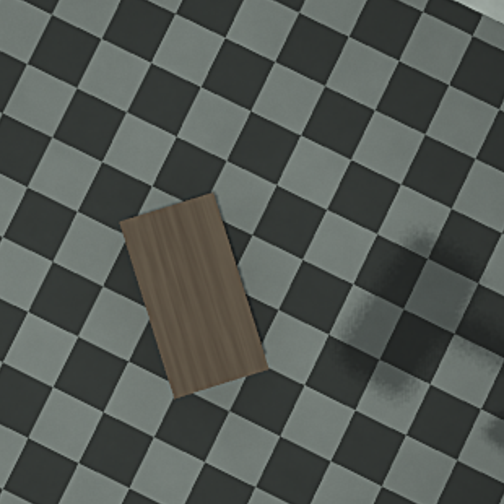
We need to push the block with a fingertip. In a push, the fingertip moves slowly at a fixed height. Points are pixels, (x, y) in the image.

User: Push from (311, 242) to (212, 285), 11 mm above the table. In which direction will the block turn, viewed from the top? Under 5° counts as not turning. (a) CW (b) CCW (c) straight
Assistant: c

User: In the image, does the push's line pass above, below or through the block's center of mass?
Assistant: Through it

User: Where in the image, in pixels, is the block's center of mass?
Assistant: (191, 294)

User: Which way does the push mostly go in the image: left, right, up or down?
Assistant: left
